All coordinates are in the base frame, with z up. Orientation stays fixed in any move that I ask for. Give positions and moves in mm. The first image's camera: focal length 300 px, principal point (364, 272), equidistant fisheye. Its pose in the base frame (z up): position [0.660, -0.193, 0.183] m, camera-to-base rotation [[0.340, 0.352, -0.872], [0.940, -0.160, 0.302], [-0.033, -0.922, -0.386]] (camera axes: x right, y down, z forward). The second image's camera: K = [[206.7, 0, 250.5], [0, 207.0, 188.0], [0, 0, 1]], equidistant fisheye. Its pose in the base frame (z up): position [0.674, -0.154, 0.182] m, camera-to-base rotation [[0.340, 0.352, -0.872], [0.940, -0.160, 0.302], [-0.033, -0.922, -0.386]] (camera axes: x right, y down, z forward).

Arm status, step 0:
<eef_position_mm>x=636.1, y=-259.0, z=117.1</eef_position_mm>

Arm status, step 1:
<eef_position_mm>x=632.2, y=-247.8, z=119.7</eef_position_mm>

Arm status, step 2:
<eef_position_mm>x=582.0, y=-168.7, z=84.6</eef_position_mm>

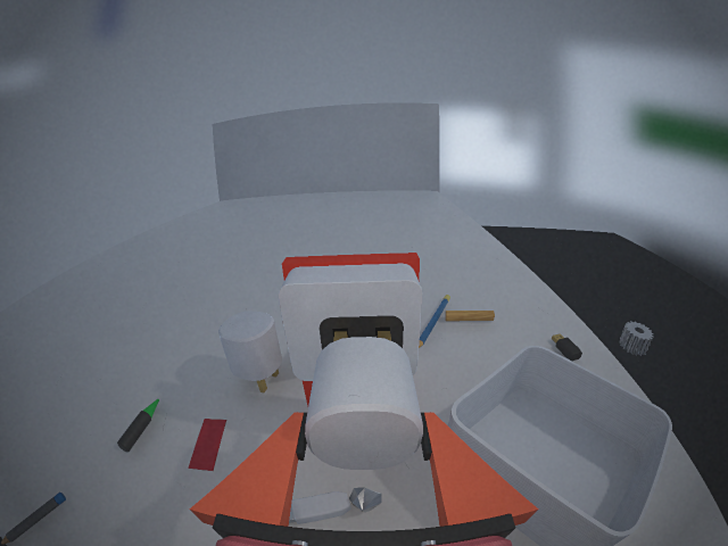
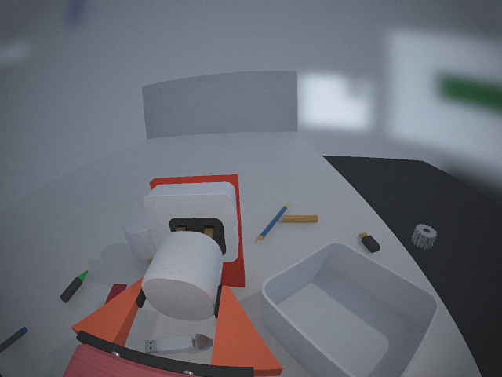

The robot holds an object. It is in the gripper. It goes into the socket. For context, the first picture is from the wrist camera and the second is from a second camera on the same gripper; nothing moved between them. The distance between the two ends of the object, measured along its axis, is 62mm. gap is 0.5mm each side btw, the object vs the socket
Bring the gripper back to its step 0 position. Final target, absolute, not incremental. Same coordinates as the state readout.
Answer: x=636.1, y=-259.0, z=117.1
